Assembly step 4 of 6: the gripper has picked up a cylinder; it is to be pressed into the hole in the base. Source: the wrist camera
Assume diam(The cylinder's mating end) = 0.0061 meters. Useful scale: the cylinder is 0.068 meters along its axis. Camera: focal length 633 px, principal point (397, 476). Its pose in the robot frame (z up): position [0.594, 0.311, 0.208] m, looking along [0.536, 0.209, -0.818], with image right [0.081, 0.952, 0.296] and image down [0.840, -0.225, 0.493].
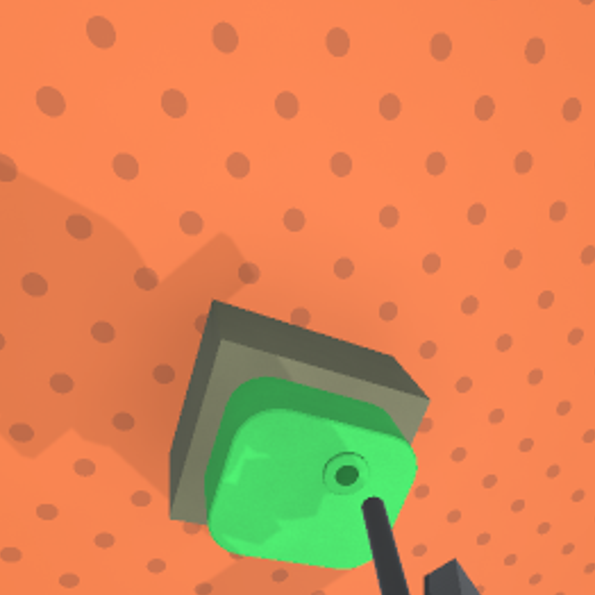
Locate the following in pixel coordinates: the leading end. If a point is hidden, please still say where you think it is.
(372, 505)

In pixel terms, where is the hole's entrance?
(346, 475)

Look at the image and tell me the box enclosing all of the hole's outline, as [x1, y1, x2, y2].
[335, 465, 358, 486]

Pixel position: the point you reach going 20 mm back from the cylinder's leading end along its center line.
(385, 554)

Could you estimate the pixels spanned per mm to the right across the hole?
3.7

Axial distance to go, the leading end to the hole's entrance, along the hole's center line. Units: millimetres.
10.6 mm

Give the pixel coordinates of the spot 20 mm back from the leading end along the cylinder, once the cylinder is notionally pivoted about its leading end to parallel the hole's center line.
(395, 550)

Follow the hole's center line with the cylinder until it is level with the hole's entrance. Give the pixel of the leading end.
(362, 484)

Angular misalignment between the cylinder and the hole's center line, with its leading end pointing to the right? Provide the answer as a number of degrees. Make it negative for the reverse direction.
+7.2

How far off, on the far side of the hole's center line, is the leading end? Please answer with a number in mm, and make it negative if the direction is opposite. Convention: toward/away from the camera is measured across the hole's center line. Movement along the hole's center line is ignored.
+4.8

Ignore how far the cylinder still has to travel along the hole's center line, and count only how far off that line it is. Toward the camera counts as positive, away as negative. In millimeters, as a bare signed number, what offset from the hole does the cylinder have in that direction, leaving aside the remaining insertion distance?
-4.8

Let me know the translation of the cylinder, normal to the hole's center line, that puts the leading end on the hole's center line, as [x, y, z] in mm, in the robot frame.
[-4.0, -3.9, 0.0]

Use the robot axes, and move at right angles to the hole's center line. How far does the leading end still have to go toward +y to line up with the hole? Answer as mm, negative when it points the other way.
-3.9

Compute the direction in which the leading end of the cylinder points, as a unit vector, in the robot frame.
[-0.02, 0.12, -0.99]

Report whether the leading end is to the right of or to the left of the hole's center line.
Right

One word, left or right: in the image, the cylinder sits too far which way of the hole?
right
